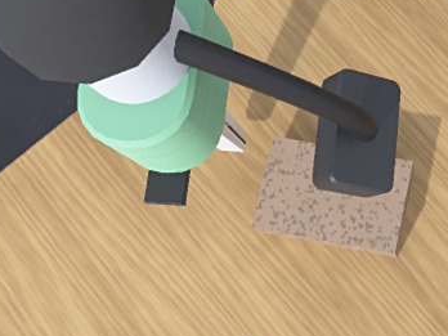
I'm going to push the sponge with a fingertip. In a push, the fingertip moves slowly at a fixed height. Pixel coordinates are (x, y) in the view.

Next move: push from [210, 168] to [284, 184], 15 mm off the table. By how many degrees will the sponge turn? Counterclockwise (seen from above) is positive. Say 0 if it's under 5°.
0

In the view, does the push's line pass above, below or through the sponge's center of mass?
Through it

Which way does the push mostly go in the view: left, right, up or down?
right
